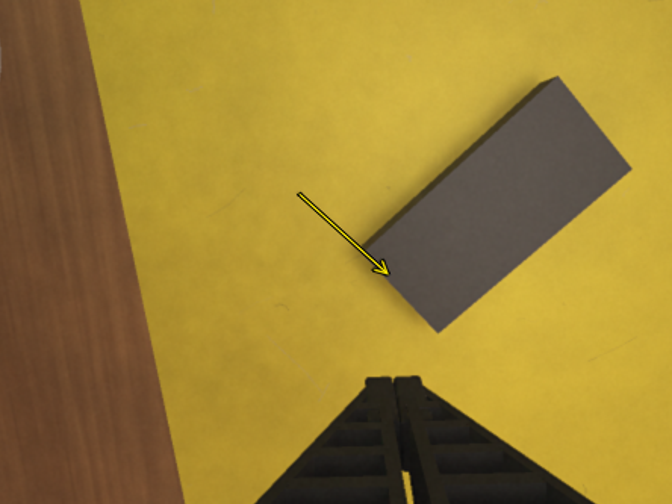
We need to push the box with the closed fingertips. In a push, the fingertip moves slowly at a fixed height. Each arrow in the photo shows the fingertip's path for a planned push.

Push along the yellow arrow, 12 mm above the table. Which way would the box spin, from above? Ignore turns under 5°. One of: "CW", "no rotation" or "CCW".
CCW
